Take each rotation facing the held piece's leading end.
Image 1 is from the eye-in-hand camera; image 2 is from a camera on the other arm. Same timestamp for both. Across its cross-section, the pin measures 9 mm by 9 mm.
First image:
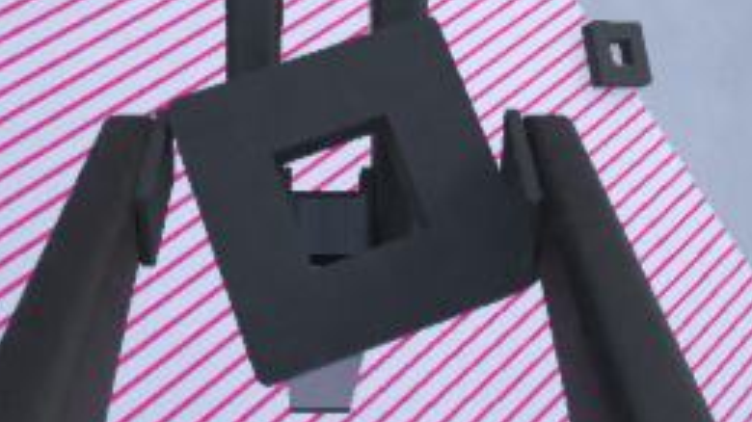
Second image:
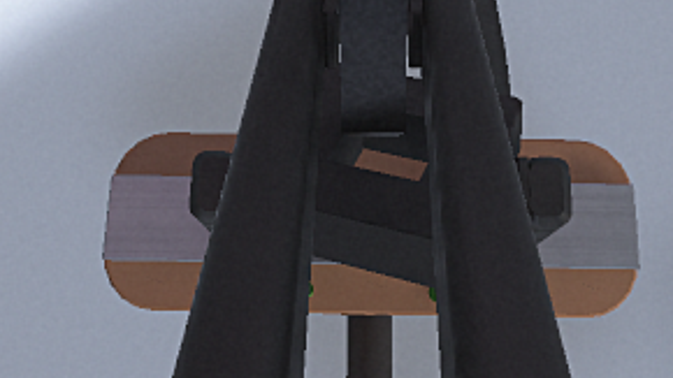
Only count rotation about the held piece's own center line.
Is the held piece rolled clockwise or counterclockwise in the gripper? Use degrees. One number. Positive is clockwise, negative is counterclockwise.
20
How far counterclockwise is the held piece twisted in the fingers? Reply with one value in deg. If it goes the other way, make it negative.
-20
